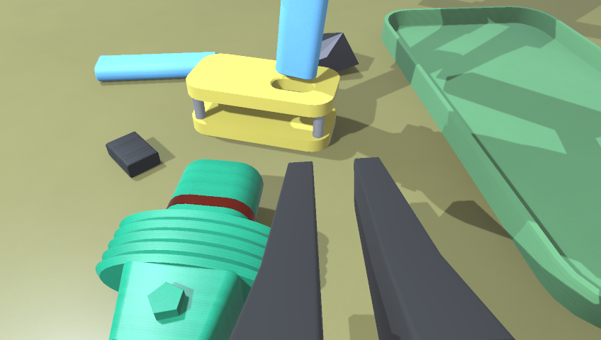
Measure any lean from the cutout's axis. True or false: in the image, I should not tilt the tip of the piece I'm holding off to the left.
True

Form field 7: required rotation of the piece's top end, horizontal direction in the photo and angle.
Left, 5°

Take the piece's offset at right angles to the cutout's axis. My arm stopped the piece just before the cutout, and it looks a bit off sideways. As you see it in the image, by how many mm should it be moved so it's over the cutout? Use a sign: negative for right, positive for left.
+1.4 mm

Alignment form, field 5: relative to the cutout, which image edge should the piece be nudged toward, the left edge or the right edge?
Left edge

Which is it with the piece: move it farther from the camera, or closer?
Move it closer to the camera, 4.7 mm.

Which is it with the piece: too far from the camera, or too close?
Too far from the camera, 4.7 mm.
